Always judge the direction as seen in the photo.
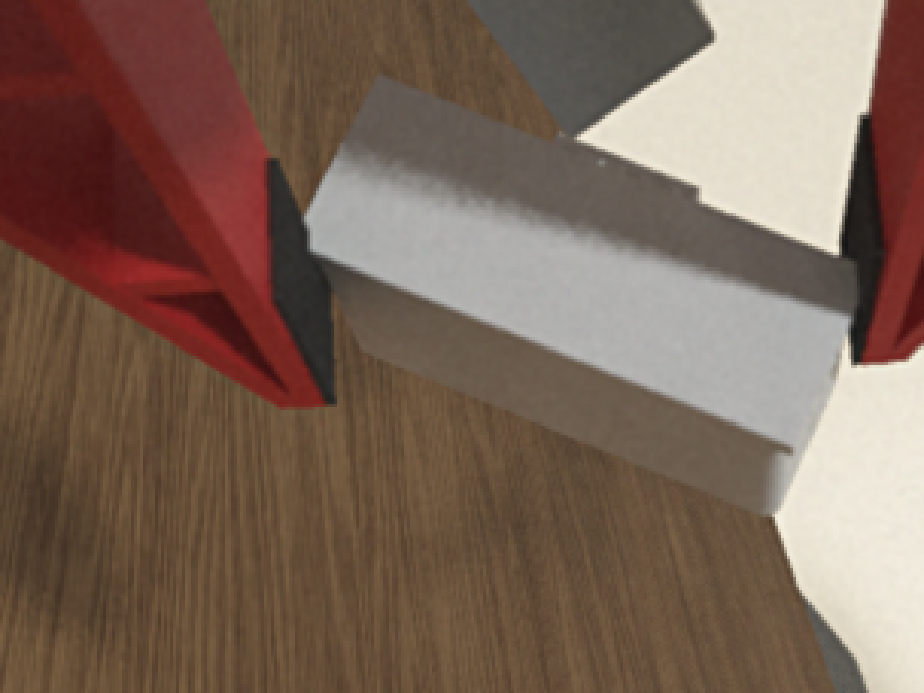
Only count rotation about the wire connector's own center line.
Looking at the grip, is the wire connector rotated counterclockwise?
No
